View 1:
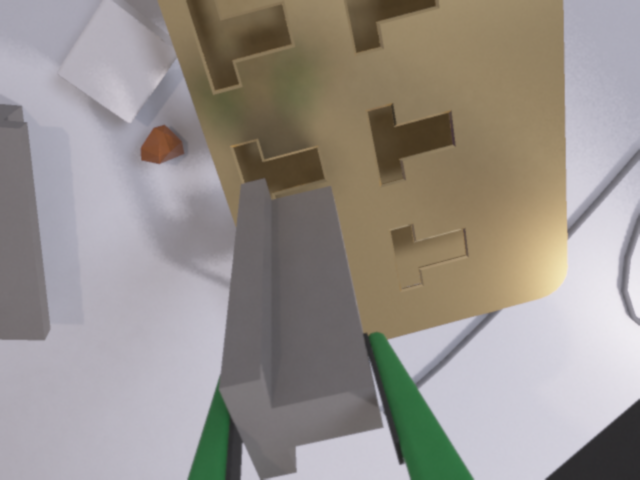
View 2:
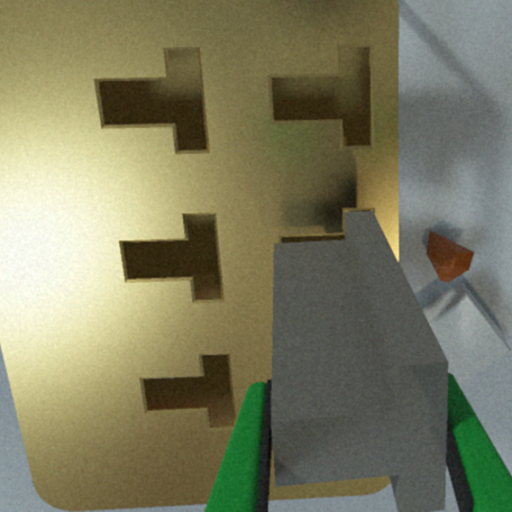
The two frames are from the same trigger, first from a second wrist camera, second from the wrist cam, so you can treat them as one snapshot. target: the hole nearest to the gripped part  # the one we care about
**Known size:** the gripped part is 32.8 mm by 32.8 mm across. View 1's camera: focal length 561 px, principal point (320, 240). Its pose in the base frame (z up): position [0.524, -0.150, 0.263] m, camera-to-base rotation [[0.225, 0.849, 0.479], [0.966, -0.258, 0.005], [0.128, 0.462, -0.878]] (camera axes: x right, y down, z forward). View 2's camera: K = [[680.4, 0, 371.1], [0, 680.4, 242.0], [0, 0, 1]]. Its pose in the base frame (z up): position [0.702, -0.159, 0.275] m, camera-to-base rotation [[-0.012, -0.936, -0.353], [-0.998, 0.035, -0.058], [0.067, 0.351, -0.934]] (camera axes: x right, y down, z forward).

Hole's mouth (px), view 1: (283, 174)
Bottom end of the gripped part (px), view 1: (293, 211)
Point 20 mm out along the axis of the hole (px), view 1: (286, 192)
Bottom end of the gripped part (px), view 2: (324, 261)
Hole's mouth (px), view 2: (327, 254)
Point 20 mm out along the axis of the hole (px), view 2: (327, 276)
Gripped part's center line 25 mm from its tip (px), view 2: (330, 289)
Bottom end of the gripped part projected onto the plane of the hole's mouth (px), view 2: (324, 237)
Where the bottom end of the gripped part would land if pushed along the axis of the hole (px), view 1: (289, 188)
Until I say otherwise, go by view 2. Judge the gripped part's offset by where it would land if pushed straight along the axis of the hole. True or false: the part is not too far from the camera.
True
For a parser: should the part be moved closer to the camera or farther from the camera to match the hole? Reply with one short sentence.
It should be moved farther from the camera.
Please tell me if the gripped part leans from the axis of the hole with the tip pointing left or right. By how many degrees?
Left, 4 deg
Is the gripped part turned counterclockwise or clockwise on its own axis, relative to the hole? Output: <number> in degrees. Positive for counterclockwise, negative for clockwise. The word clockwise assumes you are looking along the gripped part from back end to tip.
0
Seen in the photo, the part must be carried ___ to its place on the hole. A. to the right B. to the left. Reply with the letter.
A
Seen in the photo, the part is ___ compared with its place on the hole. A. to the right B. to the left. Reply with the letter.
B
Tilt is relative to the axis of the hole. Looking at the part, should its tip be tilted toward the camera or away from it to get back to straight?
toward
